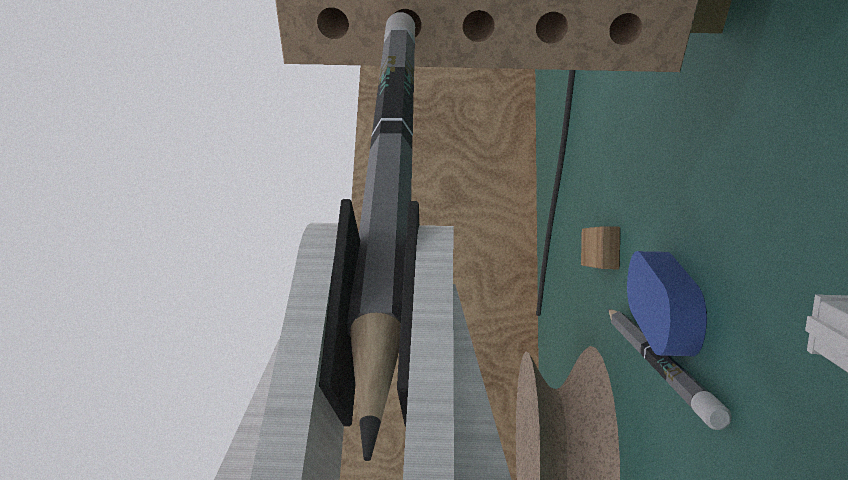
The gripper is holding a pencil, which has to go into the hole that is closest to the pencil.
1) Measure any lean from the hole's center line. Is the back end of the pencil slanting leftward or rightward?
It slants rightward.
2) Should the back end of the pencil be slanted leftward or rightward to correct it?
It should be slanted leftward.
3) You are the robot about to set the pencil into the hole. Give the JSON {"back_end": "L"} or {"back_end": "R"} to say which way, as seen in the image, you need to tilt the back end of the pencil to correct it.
{"back_end": "L"}
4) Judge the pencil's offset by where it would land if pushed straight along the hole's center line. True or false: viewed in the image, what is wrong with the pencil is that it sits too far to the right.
False
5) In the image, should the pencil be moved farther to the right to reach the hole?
Yes
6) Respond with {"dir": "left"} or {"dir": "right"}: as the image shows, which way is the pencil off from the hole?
{"dir": "left"}
